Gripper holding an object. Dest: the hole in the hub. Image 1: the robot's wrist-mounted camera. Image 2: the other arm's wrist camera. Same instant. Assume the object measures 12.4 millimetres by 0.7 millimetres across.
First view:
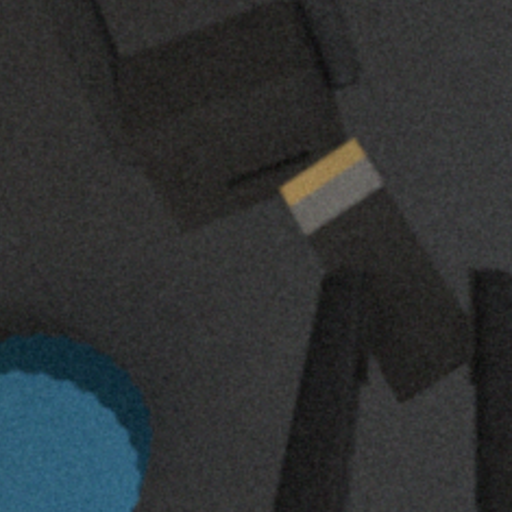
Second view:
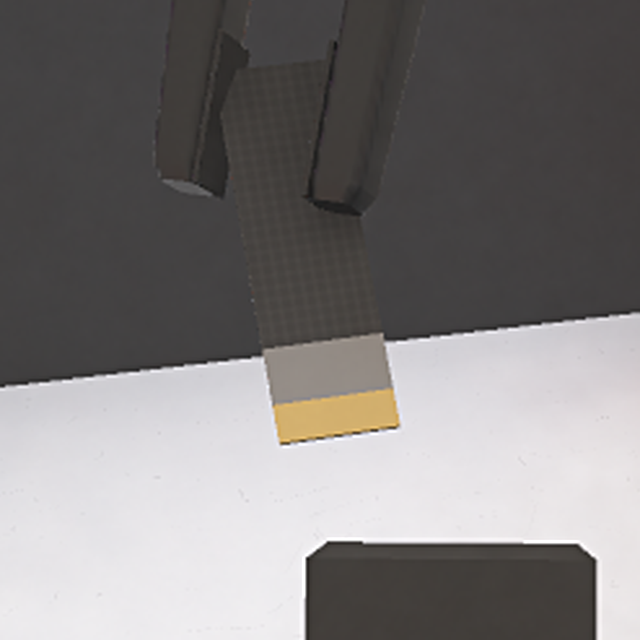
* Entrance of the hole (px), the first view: (268, 170)
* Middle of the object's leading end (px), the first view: (318, 164)
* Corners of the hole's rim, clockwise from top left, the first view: (225, 182), (307, 151), (310, 158), (229, 189)
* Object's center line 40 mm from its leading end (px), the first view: (440, 371)
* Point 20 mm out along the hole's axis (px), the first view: (283, 260)
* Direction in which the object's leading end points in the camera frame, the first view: [-0.45, -0.69, 0.57]
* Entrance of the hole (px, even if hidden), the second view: (430, 557)
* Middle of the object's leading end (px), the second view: (340, 435)
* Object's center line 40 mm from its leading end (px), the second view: (272, 74)
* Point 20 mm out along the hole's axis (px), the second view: (432, 368)
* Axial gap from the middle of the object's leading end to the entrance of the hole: 11.4 mm
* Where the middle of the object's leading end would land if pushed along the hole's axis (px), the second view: (339, 547)
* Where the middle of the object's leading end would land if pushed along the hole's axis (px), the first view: (307, 116)

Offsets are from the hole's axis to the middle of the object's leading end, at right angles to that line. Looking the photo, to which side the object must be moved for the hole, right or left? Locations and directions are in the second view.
Right

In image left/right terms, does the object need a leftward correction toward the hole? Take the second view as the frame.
No

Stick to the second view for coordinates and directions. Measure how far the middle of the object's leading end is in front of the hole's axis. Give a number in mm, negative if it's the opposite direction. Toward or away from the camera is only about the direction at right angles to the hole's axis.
+5.9

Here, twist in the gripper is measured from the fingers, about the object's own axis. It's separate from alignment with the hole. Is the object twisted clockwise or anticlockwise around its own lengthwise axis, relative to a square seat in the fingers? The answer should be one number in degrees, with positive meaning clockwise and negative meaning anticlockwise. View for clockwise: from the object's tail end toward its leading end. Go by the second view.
-23

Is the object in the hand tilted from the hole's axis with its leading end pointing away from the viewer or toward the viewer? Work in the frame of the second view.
Toward

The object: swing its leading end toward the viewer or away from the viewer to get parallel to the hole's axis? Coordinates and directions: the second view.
Away

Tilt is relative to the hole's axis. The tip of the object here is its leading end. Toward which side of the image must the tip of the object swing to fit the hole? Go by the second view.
Left

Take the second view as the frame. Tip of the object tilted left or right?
Right

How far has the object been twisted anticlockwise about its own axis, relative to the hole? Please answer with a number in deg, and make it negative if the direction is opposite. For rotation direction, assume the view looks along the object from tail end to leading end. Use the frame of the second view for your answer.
+8

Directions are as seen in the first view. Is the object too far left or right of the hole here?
right

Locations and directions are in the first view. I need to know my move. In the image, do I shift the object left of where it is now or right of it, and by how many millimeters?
Left of it, 7.2 mm
